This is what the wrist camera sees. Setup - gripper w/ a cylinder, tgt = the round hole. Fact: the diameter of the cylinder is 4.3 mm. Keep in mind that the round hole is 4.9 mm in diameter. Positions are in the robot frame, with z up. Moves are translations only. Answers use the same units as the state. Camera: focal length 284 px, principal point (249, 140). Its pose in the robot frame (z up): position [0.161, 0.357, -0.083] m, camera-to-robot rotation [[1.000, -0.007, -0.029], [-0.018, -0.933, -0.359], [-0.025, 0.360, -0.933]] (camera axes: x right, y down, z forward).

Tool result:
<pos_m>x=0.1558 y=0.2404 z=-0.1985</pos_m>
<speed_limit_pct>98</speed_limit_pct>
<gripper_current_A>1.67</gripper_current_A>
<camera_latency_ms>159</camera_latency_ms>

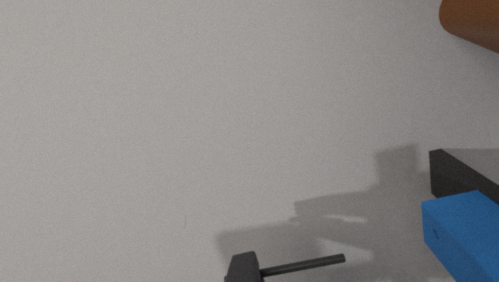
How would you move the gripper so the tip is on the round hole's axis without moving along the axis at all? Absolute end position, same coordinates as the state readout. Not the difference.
x=0.1558 y=0.2403 z=-0.2020
